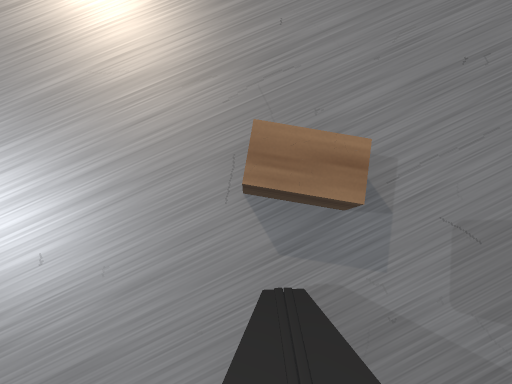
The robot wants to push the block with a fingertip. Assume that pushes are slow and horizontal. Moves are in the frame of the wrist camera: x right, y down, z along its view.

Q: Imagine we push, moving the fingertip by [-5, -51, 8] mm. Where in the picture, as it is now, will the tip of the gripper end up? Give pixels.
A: [265, 137]

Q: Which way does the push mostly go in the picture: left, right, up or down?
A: up

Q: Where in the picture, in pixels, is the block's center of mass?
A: [302, 168]

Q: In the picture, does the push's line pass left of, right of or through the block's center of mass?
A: Left of it

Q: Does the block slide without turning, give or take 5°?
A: No

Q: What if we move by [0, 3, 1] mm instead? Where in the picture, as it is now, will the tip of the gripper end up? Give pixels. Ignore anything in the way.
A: [282, 313]

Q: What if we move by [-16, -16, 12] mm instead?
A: [232, 244]

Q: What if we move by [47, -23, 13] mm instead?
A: [418, 222]

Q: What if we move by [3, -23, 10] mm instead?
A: [288, 224]

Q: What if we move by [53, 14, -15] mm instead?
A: [497, 382]

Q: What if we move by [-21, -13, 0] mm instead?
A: [210, 262]
